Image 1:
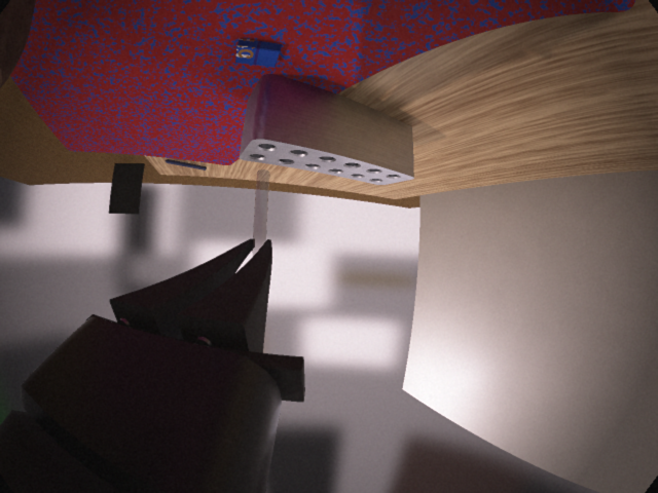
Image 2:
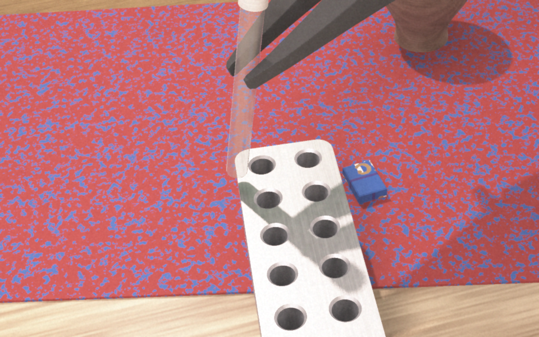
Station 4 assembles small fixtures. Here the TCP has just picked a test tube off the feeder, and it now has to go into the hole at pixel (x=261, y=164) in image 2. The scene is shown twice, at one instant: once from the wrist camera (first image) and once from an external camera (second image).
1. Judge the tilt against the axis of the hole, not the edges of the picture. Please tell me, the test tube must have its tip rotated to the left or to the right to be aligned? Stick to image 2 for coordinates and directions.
To the right.

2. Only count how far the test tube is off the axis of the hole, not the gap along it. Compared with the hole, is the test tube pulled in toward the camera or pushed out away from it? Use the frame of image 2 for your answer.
Pulled in

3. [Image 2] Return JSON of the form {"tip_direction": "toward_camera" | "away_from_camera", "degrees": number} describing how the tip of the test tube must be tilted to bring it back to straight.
{"tip_direction": "away_from_camera", "degrees": 3}

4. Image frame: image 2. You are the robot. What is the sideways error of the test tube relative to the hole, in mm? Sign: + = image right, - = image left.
-12.8 mm
